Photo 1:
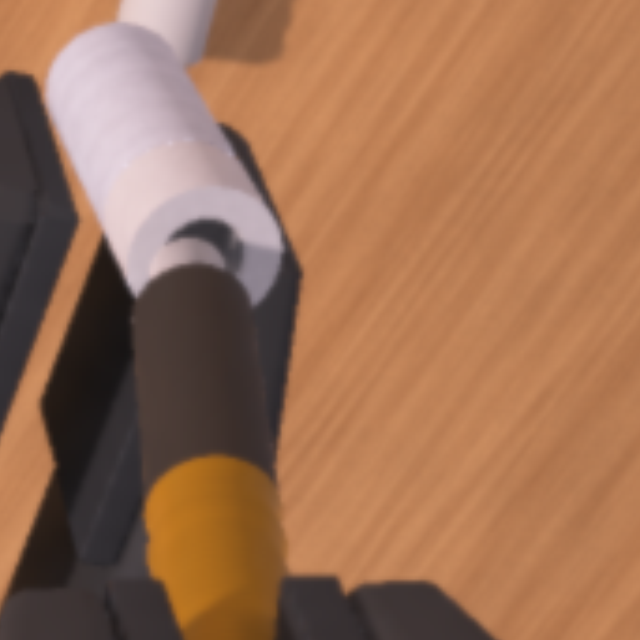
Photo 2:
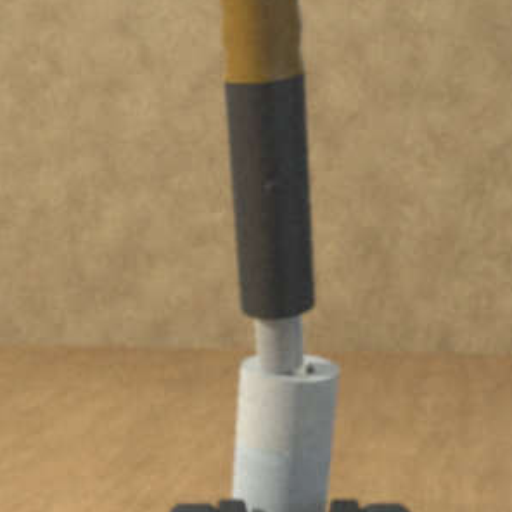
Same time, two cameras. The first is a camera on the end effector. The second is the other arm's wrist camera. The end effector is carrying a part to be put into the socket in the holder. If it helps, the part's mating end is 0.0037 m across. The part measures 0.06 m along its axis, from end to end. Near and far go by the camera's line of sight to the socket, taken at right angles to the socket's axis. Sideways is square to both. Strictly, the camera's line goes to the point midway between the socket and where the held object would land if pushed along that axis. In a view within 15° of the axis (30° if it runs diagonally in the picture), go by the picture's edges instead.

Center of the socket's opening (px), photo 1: (204, 258)
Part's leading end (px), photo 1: (187, 268)
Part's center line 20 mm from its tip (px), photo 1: (209, 474)
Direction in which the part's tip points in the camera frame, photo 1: [0.10, -0.55, 0.83]
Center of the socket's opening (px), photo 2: (290, 367)
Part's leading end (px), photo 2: (281, 364)
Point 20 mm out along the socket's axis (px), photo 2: (309, 117)
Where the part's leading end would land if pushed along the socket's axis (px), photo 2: (280, 369)
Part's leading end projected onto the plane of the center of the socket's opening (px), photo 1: (185, 265)
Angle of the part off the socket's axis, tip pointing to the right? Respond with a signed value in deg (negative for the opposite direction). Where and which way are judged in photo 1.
9
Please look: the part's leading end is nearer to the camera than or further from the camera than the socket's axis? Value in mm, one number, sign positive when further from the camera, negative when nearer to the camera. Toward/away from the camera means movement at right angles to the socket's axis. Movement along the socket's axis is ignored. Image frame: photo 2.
-0.7
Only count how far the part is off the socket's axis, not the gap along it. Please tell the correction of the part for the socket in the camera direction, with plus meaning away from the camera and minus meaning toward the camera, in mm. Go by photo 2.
+0.7 mm
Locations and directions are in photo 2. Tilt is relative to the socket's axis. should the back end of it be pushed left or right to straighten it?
right
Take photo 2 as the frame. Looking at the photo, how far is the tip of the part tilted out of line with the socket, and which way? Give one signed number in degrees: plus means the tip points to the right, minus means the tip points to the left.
7°
